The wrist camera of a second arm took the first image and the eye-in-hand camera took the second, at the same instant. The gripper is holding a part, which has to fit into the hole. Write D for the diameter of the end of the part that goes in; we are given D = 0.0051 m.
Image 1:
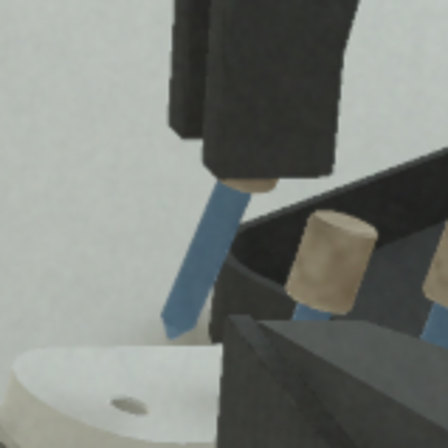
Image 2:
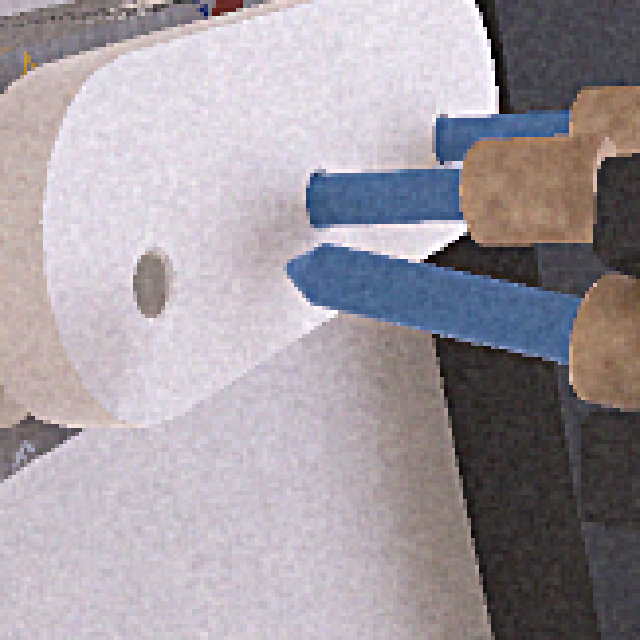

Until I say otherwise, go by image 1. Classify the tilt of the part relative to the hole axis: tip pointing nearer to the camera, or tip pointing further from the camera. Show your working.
If it were straight, the part would be seen about 72° from end-on
It's seen about 60° from end-on
Its tail end leans 72 - 60 = 12° nearer to the camera, so its tip points further from the camera
=> Further

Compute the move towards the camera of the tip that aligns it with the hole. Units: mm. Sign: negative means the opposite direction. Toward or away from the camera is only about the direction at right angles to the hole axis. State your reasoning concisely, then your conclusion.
Image 1: tip at (170, 337), hole at (129, 405)
Image 2: tip at (288, 267), hole at (155, 285)
Let g be the gap along the axis, d the offset away from image 1's camera, and s the offset to the right in image 1
s ≈ 2.5 mm
In image 1 it looks 10.7 mm out along the axis: 0.94 g + 0.35 d = 10.7
In image 2 it looks -1.0 mm across the axis (down is positive): -0.84 d + 0.55 s = -1.0
Solving: g = 10.3 mm, d = 2.8 mm
=> 2.8

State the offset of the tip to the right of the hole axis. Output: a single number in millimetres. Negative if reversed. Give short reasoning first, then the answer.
Tip at (170, 337), hole at (129, 405)
Gap along the axis ≈ 10.4 mm
Pushed straight in, it lands at (149, 404)
Its miss has a component of 18.0 px to the right
Scale that way ≈ 7.23 px/mm
Offset = 18.0 / 7.23 = 2.5 mm
=> 2.5

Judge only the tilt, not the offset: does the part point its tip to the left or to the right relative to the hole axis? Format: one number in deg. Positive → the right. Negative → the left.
-4
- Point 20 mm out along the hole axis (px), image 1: (171, 274)
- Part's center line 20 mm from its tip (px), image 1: (221, 217)
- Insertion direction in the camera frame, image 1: [-0.22, 0.92, 0.32]
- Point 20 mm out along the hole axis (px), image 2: (378, 276)
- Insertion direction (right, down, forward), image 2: [-0.97, -0.03, 0.26]
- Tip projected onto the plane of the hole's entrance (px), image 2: (177, 272)

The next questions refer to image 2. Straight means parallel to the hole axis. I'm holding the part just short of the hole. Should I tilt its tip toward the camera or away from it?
Toward the camera.

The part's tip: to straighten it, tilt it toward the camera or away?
Toward, by 3°.

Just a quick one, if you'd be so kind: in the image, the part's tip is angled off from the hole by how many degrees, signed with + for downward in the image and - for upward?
-12°
